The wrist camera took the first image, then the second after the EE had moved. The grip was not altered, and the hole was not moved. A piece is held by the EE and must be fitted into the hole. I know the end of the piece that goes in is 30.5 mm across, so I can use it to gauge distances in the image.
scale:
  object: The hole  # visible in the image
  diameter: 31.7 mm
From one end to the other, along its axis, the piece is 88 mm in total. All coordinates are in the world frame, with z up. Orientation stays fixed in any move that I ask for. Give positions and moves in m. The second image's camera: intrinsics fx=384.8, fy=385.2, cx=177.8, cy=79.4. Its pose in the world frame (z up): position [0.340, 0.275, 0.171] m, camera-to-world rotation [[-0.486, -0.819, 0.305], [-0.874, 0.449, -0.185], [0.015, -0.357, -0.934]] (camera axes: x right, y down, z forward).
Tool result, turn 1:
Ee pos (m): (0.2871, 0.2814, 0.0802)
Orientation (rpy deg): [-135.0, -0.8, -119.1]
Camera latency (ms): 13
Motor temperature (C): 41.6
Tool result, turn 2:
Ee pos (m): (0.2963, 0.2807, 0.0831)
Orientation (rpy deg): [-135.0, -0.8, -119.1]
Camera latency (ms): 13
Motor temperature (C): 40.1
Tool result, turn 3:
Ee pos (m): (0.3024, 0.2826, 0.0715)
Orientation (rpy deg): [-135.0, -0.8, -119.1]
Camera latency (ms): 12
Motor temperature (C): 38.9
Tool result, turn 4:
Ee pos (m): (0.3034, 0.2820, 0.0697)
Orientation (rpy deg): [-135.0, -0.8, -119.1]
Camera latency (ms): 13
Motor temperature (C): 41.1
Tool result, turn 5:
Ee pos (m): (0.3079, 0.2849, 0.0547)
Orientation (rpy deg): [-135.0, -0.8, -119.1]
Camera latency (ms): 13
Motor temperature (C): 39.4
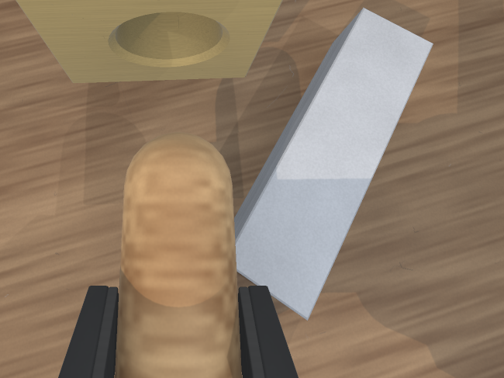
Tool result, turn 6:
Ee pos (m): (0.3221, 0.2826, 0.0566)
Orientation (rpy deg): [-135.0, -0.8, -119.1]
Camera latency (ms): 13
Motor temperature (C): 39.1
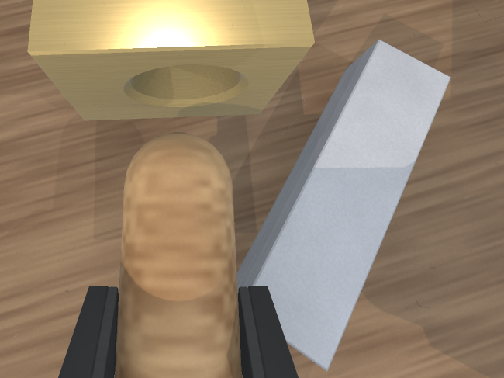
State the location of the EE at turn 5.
(0.3079, 0.2849, 0.0547)

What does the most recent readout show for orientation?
[-135.0, -0.8, -119.1]
